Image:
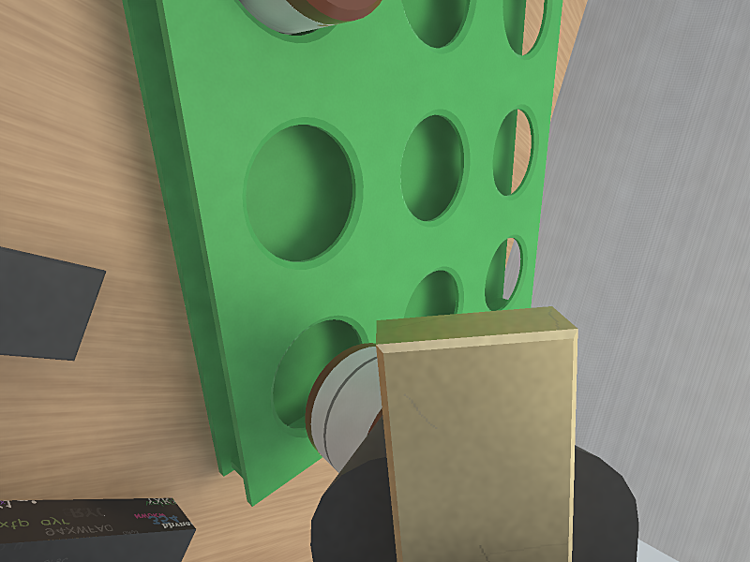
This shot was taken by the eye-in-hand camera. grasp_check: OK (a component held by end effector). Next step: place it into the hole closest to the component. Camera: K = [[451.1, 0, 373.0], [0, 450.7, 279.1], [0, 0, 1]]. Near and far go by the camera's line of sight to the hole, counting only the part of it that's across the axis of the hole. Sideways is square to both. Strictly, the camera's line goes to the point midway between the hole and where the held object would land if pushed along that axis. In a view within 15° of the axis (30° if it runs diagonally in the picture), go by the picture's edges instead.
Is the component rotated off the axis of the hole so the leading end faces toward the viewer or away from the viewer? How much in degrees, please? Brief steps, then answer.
If it were straight, the component would be seen about 53° from end-on
It's seen about 41° from end-on
Its rear end leans 53 - 41 = 12° toward the viewer, so its leading end points away from the viewer
=> Away, 12°

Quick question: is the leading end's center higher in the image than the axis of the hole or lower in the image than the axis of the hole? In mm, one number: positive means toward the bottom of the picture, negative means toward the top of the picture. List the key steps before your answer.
Leading end at (357, 400), hole at (325, 376)
Gap along the axis ≈ 18.2 mm
Pushed straight in, it lands at (321, 379)
Its miss has a component of 3.8 px toward the bottom of the picture
Scale that way ≈ 2.92 px/mm
Offset = 3.8 / 2.92 = 1.3 mm
=> 1.3
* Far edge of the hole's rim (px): (355, 395)
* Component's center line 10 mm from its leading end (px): (375, 412)
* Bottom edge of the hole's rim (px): (294, 430)
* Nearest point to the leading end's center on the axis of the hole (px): (361, 397)
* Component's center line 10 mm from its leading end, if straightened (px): (379, 413)
